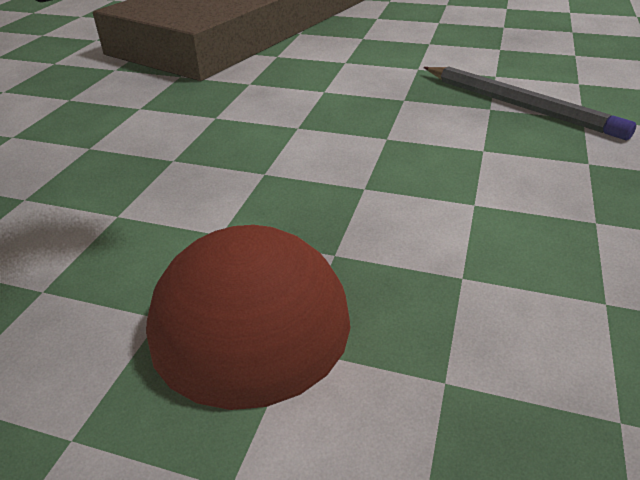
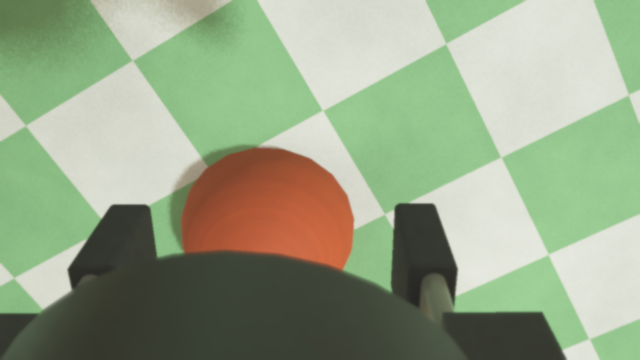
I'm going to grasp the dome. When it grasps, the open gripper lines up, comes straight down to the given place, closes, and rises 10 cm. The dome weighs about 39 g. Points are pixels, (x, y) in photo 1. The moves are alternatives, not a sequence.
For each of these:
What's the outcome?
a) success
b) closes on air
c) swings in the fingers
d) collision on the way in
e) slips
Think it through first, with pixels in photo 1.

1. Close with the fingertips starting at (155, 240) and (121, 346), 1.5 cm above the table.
Way in: clear.
The fingers overlap it by 0.5 cm from their tips.
They meet a corner or a slope.
That's too steep for friction to hold.
Answer: e

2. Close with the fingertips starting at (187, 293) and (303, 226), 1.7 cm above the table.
Way in: a finger hits the dome at (195, 281).
Answer: d
